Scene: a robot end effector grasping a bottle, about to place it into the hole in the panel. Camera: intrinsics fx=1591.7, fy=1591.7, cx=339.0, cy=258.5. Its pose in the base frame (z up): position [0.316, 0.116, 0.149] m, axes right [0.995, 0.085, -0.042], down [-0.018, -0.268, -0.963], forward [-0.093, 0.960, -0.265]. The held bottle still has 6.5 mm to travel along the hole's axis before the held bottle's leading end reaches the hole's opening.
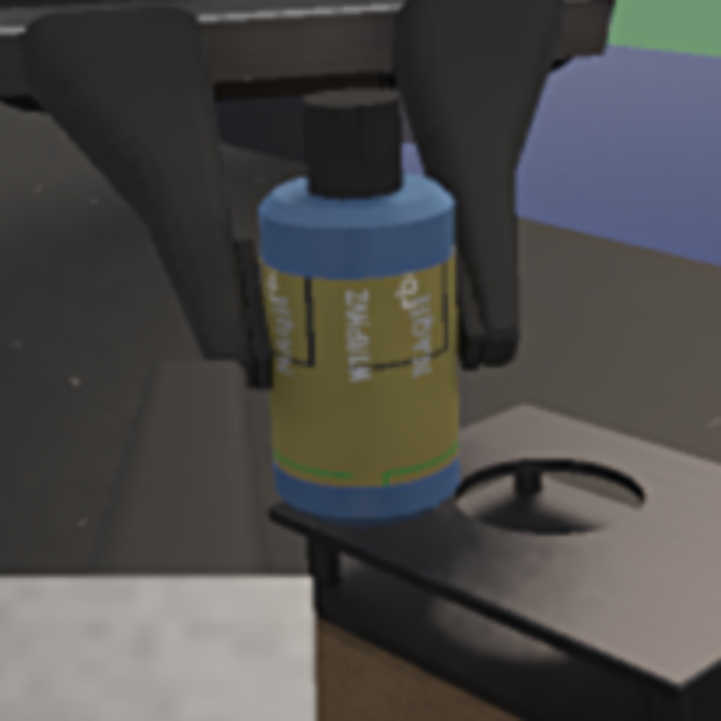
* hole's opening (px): (549, 494)
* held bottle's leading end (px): (367, 493)
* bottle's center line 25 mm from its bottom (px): (360, 318)
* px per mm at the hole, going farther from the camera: 2.9
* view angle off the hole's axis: 66°
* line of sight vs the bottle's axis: 66°
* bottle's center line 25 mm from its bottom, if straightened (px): (360, 318)
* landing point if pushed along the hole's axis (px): (369, 536)
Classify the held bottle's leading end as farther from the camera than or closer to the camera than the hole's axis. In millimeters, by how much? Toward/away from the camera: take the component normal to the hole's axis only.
13 mm closer
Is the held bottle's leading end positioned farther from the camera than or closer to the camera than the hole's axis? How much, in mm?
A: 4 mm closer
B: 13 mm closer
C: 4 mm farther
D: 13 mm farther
B
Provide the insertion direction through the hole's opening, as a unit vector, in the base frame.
[0.00, 0.00, -1.00]
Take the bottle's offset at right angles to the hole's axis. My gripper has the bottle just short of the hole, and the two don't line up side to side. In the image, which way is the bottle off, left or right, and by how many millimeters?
Left, 25 mm
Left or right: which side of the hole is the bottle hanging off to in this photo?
left
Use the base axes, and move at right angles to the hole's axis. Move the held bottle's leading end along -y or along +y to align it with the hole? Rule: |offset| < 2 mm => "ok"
+y
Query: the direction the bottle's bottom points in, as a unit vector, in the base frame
[0.00, 0.00, -1.00]
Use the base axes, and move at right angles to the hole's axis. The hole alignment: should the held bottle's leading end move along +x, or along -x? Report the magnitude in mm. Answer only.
25 mm +x
